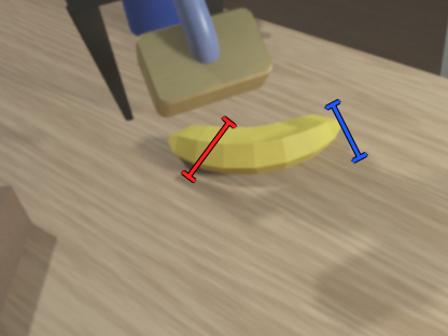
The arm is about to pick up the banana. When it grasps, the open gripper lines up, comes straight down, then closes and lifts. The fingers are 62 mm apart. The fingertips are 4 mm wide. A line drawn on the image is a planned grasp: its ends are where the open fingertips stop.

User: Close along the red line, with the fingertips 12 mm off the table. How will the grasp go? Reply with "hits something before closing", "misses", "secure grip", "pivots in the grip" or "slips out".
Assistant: secure grip
